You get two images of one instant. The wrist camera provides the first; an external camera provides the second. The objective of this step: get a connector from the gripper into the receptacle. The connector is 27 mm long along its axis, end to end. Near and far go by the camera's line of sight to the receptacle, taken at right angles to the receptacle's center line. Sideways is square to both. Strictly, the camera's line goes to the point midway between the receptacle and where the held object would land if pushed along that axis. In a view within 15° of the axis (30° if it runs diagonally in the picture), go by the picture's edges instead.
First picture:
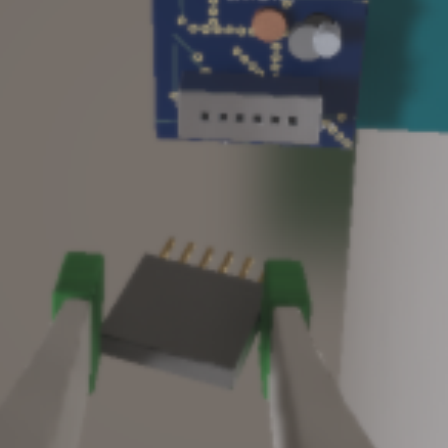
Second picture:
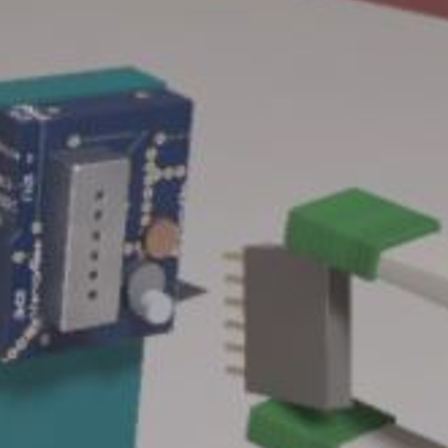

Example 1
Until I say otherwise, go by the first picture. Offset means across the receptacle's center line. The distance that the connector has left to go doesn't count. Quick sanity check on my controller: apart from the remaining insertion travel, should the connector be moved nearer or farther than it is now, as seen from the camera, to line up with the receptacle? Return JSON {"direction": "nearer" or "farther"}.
{"direction": "nearer"}

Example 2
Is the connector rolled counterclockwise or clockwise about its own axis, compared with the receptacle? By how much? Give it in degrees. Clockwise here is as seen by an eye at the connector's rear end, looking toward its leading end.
2 degrees clockwise

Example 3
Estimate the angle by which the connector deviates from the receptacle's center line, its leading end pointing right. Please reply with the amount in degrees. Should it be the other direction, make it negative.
14

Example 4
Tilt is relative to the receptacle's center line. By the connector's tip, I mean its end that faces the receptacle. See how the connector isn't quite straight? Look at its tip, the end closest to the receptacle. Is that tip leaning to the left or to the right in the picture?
Right

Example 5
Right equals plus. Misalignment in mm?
-3 mm

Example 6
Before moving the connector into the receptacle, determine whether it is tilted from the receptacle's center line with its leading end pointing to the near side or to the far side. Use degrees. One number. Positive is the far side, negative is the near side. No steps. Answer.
-2

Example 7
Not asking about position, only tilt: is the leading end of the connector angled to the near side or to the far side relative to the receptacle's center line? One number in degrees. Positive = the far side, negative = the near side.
-2
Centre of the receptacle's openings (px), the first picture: (248, 118)
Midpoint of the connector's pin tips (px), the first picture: (220, 251)
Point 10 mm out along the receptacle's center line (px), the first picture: (246, 146)
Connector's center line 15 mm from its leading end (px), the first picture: (191, 308)
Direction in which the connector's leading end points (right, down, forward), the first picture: [0.30, -0.56, 0.77]
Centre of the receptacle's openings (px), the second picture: (96, 246)
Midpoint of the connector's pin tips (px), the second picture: (226, 312)
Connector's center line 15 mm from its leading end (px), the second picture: (287, 323)
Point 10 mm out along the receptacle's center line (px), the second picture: (130, 265)
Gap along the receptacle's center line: 39 mm
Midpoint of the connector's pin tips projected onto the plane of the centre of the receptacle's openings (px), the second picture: (85, 232)
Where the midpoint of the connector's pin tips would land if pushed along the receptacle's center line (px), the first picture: (234, 128)

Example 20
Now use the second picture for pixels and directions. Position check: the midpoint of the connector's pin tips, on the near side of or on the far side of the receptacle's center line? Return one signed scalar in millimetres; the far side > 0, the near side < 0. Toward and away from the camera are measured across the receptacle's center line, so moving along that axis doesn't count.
-4
